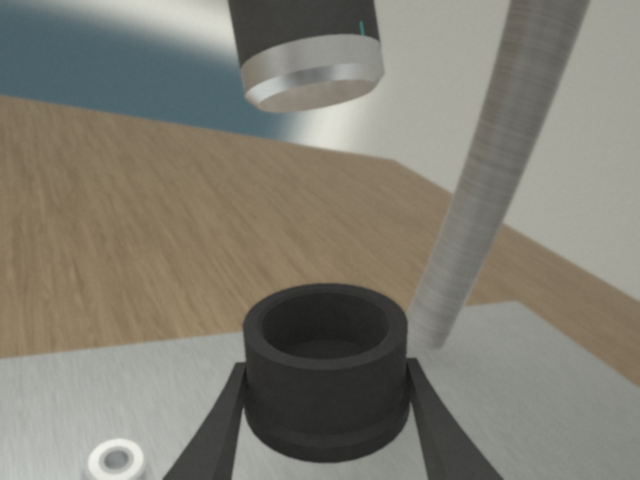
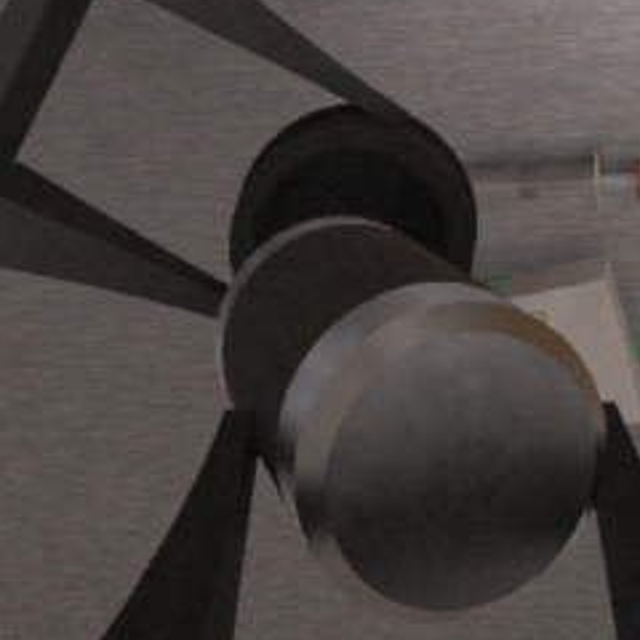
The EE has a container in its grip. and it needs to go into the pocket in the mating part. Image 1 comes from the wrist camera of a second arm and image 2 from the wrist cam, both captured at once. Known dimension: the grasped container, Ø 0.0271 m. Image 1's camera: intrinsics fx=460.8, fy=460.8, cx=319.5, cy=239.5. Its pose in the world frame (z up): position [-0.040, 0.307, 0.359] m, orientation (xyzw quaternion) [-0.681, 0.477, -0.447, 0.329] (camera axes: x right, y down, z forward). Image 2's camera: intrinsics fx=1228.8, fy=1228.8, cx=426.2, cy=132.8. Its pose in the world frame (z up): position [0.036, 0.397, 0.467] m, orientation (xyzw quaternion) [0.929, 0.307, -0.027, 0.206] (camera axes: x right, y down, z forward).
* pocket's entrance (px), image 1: (325, 319)
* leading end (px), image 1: (316, 97)
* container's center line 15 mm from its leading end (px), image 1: (303, 17)
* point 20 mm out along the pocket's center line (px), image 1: (323, 238)
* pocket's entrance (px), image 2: (351, 247)
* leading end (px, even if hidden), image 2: (331, 330)
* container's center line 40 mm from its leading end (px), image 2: (444, 451)
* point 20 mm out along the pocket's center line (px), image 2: (344, 277)
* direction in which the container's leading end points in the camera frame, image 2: [-0.31, -0.10, 0.94]
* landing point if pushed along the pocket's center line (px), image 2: (352, 243)
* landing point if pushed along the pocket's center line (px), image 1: (322, 319)

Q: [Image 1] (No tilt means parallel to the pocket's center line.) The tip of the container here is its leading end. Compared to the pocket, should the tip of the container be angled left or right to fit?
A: Left.

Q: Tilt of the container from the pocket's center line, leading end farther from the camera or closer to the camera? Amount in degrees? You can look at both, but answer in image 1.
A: closer, 15°

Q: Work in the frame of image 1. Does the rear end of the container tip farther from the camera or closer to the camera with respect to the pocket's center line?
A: farther

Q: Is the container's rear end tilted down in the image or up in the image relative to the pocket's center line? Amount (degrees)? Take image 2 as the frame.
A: 0°
